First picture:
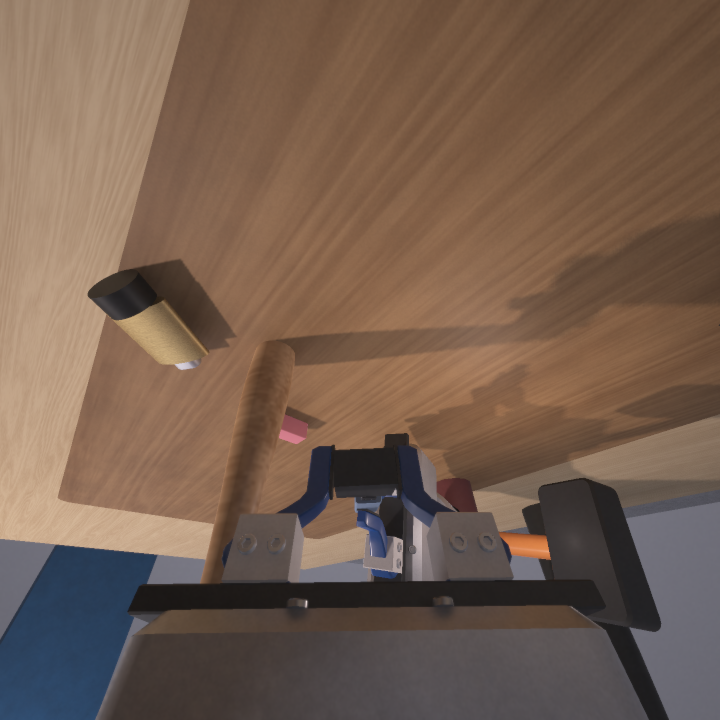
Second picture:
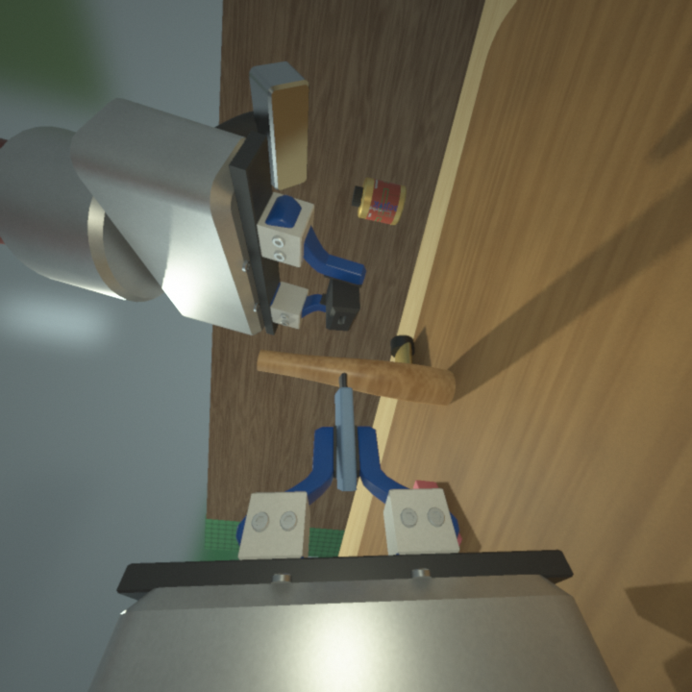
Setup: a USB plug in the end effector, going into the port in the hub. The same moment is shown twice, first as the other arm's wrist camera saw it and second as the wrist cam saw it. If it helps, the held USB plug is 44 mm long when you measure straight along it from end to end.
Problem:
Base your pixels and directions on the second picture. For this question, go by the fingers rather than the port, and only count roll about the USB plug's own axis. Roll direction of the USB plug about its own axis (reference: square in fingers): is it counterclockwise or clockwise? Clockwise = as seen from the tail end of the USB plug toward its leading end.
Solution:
clockwise
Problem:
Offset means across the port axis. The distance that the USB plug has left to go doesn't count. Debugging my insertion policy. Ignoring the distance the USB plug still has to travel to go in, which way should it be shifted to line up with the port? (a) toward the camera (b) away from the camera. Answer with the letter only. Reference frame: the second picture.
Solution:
b
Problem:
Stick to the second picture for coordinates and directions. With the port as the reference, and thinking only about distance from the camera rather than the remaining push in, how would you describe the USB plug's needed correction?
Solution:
Further from the camera
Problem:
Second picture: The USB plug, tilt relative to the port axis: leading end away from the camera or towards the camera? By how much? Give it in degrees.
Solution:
0°
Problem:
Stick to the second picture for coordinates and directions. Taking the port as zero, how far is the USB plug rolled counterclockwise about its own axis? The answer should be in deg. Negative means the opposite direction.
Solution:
0
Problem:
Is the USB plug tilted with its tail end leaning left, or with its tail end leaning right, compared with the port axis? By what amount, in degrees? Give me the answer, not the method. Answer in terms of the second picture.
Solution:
right, 1°
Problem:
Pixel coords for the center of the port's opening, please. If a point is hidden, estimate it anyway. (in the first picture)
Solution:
(368, 481)
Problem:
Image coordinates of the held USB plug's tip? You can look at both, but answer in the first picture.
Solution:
(369, 495)
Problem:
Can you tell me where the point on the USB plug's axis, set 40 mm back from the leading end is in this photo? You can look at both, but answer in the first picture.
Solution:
(365, 507)
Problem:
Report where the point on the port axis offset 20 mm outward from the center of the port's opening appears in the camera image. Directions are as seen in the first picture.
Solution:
(366, 491)
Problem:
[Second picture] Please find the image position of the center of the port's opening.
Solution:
(342, 320)
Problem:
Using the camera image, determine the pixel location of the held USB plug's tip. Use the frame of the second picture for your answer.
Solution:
(342, 375)
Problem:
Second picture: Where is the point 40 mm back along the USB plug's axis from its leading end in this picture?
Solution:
(346, 477)
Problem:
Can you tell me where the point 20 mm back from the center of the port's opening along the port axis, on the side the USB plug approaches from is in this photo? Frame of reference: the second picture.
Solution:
(342, 359)
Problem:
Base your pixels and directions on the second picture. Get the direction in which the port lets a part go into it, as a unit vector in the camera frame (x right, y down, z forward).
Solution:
[-0.02, -0.92, 0.38]
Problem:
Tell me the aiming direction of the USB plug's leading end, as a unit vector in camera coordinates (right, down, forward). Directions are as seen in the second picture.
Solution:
[-0.04, -0.93, 0.38]
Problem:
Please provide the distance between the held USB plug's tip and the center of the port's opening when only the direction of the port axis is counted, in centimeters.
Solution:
2.77 cm
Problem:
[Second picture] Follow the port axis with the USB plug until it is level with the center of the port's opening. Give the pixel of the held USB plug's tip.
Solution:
(342, 318)
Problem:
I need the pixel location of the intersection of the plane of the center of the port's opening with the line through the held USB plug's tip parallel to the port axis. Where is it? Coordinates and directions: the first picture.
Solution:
(372, 482)
